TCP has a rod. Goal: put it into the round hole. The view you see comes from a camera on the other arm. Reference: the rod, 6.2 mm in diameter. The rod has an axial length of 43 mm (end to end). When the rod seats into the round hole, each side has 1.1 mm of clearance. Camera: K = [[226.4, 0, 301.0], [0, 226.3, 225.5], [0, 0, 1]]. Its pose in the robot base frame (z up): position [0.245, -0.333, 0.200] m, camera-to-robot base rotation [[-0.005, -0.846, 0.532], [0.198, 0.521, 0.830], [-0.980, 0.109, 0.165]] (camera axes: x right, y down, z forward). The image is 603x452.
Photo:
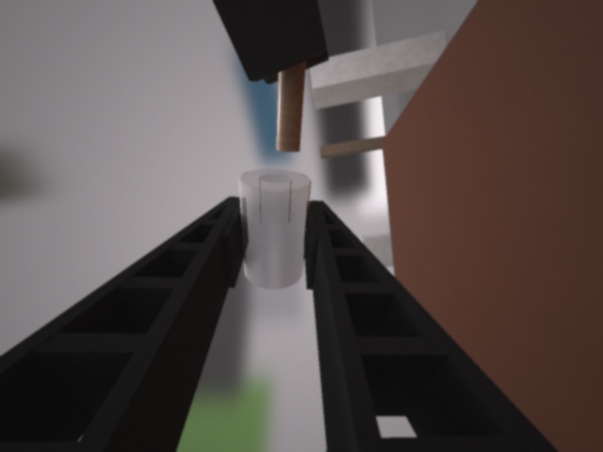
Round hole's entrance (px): (275, 177)
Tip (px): (288, 150)
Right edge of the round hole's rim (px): (291, 178)
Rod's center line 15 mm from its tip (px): (291, 83)
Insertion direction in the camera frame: [-0.07, 0.88, 0.47]
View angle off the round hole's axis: 73 degrees
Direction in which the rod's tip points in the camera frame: [-0.08, 0.90, 0.44]
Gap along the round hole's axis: 6.8 mm
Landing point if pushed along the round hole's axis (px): (287, 175)
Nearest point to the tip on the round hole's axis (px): (276, 151)

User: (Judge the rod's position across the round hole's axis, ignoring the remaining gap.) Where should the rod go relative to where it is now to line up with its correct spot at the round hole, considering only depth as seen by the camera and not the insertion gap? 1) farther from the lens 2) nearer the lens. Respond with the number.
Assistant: 2

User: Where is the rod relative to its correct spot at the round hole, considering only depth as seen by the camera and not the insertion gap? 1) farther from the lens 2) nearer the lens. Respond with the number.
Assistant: 1

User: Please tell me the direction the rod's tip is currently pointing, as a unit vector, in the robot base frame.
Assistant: [-0.53, 0.81, 0.24]

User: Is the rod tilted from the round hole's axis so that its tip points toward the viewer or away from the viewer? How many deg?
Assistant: Toward, 2 degrees

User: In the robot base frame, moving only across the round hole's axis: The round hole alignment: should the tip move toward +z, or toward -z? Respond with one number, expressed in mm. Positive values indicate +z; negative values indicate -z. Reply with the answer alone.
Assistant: 2.5

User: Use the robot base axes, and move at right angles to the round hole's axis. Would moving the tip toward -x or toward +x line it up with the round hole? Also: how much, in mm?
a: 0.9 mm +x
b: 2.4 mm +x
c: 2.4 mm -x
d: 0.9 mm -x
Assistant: c

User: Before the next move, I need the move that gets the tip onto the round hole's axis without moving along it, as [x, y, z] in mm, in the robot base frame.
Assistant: [-2.4, -2.2, 2.5]
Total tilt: 2 degrees
